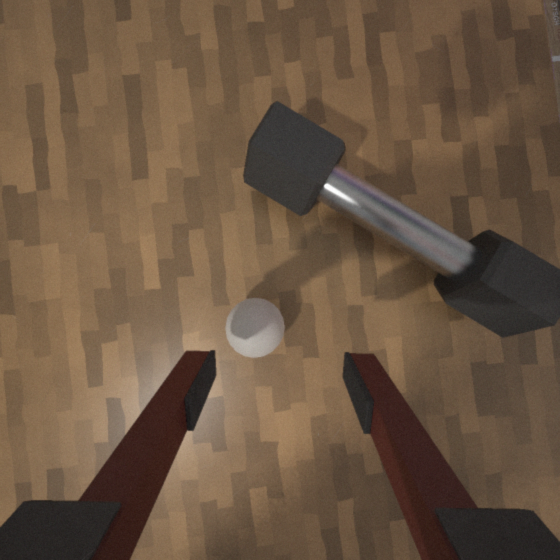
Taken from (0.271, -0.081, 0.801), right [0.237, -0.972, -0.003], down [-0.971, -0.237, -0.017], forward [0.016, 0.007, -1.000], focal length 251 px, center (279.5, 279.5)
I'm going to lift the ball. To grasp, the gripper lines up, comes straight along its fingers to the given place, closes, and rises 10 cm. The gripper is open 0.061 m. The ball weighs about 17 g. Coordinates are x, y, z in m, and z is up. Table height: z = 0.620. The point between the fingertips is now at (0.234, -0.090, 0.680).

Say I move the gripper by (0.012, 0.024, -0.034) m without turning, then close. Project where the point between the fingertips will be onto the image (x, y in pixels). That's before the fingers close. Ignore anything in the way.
(247, 317)

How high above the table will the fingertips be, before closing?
0.026 m

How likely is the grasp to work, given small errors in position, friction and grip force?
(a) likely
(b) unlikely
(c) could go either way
c

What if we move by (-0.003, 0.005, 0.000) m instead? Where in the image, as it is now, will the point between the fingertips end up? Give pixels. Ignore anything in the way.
(268, 367)

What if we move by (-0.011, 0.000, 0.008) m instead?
(274, 392)
